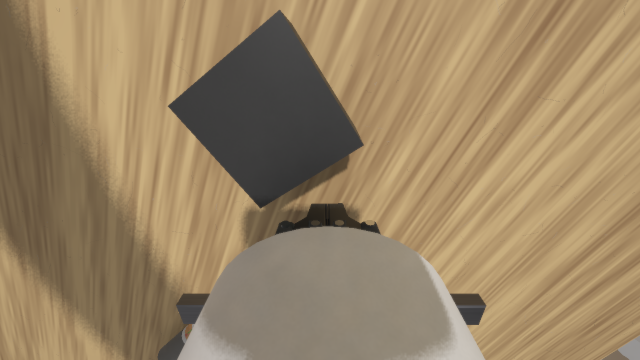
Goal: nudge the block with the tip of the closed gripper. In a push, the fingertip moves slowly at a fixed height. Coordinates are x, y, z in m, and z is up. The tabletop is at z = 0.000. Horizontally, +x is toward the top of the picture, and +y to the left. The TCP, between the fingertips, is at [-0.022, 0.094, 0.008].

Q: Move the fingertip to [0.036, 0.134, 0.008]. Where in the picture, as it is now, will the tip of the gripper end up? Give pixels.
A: [249, 120]

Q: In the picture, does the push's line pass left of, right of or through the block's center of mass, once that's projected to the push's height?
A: Left of it

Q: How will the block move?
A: It slides, and turns clockwise by about 35° (seen from above).
